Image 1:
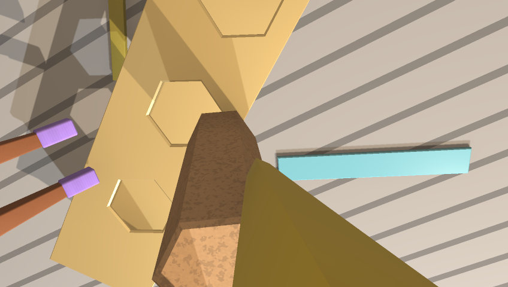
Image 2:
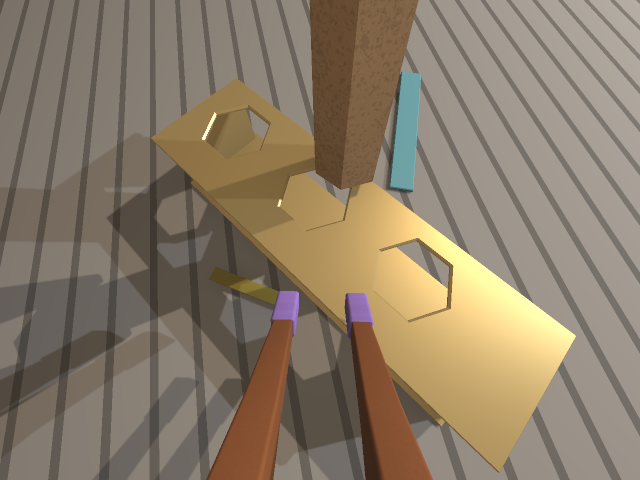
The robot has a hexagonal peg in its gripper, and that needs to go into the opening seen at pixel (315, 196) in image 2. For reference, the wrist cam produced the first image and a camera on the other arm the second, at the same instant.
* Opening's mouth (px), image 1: (184, 114)
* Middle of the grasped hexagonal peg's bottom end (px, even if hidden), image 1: (221, 139)
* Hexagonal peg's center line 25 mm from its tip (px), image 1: (221, 157)
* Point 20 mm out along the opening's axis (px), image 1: (173, 127)
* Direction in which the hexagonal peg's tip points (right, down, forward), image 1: [-0.08, -0.33, 0.94]
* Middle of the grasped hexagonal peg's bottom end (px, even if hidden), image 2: (346, 166)
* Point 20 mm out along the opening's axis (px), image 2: (314, 174)
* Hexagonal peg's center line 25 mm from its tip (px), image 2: (350, 125)
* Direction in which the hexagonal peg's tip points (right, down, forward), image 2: [0.01, 0.49, 0.87]
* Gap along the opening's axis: 3.8 mm
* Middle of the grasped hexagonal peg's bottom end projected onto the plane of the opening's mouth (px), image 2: (345, 171)
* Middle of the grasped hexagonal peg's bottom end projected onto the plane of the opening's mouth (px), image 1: (223, 137)
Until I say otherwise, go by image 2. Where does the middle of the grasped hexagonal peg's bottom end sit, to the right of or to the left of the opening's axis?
Right
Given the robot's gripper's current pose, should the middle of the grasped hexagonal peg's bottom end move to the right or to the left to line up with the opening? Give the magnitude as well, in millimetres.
15.4 mm left
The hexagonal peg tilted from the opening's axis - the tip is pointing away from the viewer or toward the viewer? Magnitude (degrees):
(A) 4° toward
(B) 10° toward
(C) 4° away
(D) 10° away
B
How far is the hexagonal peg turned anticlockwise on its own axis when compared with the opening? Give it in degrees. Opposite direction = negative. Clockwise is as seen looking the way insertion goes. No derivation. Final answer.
+1
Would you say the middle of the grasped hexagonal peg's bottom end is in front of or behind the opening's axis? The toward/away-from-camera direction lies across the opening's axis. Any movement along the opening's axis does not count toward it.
Behind
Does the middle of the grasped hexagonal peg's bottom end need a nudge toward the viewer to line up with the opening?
Yes
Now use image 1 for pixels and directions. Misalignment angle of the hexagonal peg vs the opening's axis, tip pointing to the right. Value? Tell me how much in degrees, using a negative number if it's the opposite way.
-9
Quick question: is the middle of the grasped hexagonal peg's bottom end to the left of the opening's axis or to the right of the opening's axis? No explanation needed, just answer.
Right
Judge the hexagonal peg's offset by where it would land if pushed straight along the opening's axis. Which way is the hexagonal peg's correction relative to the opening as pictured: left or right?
Left
